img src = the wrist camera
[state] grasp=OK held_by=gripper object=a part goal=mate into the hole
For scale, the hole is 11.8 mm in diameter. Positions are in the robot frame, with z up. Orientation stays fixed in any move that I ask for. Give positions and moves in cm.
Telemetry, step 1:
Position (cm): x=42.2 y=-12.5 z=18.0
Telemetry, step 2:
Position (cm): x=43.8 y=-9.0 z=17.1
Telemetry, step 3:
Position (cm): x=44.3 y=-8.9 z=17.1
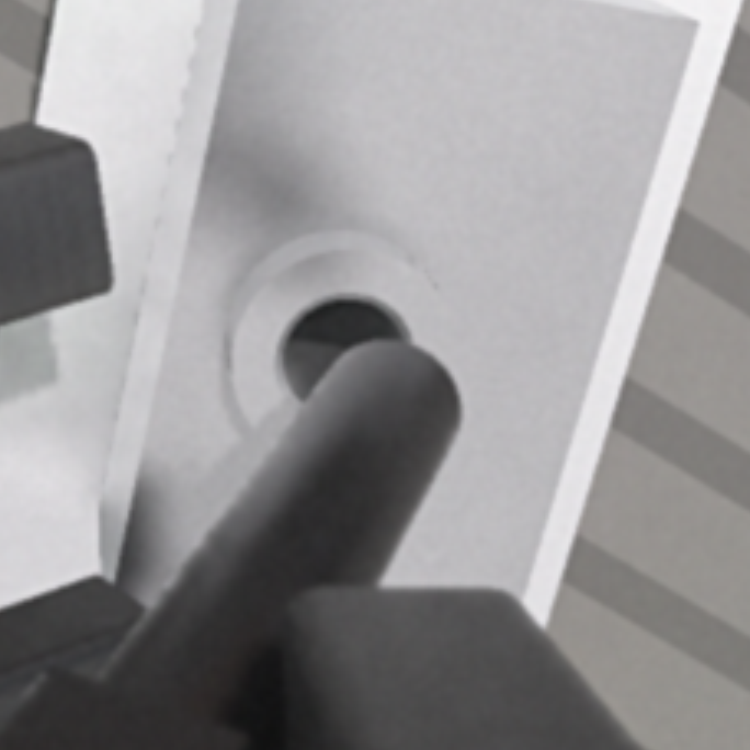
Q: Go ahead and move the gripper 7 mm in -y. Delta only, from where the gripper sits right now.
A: x=0.0 y=-0.7 z=0.0
